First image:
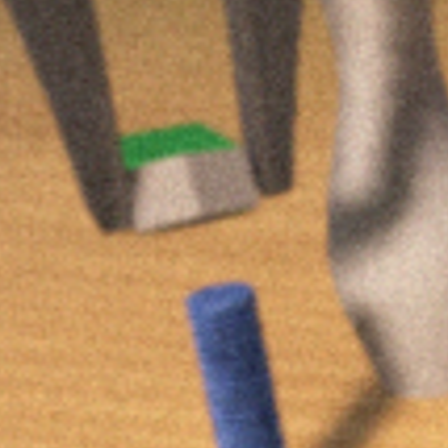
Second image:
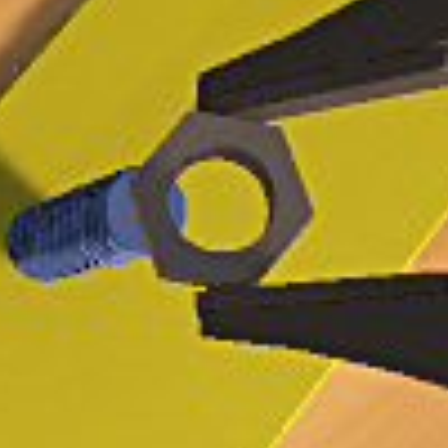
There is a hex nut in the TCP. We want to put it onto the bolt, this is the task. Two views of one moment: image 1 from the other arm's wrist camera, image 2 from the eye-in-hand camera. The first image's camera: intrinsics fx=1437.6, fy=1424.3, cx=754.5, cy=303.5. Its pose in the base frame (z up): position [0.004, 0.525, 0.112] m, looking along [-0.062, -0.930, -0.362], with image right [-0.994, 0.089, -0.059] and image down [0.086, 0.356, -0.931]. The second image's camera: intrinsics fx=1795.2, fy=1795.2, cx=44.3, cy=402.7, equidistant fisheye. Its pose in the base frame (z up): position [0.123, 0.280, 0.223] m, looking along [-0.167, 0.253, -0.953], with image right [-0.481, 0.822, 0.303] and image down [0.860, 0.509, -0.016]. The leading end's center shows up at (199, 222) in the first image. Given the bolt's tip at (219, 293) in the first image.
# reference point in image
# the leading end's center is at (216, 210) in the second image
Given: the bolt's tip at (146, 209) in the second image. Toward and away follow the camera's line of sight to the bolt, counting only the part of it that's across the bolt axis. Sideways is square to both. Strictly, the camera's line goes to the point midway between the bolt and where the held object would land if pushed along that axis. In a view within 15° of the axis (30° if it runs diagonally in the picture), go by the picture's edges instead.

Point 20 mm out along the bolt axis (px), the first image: (191, 159)
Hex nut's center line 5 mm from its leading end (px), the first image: (189, 186)
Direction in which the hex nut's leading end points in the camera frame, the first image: [0.23, 0.97, 0.07]
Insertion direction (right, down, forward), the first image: [0.06, 0.93, 0.36]
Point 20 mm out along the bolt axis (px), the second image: (219, 185)
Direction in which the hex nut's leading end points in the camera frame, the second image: [0.03, 0.04, 1.00]
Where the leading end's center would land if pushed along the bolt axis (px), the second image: (173, 223)
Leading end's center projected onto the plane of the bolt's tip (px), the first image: (216, 301)
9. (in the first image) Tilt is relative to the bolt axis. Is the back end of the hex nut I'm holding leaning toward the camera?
No.
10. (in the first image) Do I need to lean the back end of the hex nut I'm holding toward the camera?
Yes.
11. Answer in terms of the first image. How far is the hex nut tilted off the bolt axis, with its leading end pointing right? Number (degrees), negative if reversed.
3
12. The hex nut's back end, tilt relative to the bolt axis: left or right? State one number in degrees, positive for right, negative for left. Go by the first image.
-3
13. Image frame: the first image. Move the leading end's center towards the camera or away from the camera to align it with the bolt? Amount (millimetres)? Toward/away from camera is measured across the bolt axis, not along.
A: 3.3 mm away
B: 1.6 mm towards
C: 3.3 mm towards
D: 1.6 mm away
A
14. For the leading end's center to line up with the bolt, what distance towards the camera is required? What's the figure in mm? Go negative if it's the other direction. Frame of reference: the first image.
-3.3
